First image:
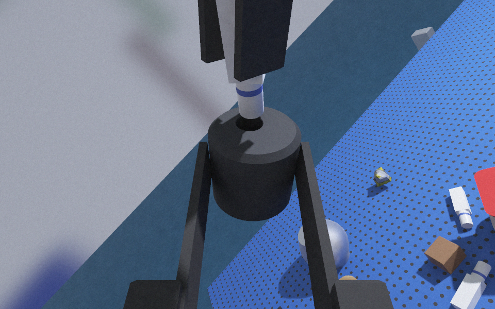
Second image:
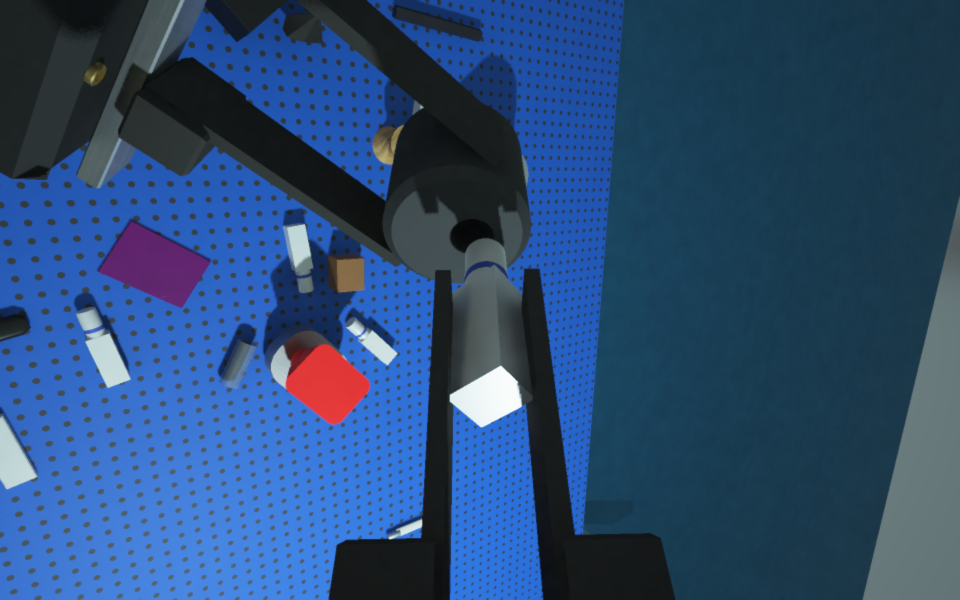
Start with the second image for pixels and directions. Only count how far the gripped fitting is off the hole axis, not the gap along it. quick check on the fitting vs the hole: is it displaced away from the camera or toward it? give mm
away from the camera, 4.3 mm
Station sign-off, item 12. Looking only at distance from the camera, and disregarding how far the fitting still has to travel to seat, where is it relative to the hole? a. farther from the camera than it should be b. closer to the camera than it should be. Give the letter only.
a
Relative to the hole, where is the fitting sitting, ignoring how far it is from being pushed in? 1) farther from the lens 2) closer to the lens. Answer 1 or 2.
1
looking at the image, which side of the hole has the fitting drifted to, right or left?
right
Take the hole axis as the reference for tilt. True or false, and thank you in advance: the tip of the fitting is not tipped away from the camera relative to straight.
False
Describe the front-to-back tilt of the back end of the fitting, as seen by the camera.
Leaning toward the camera
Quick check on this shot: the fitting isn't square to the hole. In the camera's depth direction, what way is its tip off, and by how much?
Away from the camera, 8°
